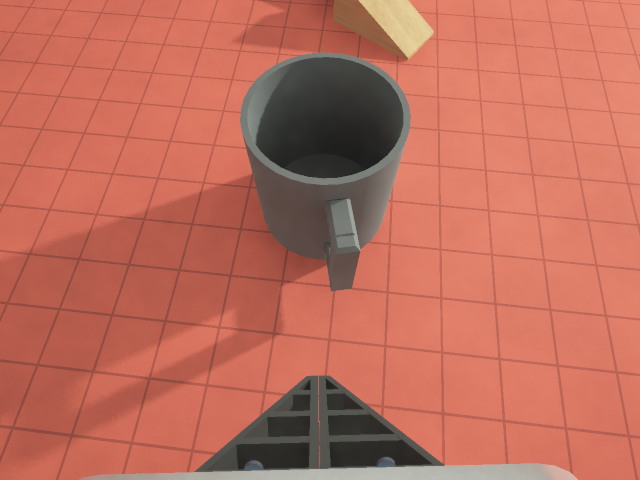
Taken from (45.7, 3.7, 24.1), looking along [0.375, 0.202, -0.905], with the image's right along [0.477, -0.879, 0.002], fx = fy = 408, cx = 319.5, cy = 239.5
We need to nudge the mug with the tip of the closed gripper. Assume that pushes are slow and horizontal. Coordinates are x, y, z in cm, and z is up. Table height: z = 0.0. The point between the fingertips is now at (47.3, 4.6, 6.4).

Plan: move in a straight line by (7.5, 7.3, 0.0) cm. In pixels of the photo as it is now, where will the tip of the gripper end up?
(263, 177)

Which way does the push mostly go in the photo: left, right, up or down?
up

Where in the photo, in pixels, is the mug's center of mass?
(325, 180)

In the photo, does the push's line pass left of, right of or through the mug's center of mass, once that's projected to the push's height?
Left of it

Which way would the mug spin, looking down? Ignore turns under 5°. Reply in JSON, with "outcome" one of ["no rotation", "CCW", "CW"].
{"outcome": "CW"}

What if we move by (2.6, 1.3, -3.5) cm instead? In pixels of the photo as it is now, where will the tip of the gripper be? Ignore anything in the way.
(321, 329)

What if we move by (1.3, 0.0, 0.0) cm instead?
(332, 353)
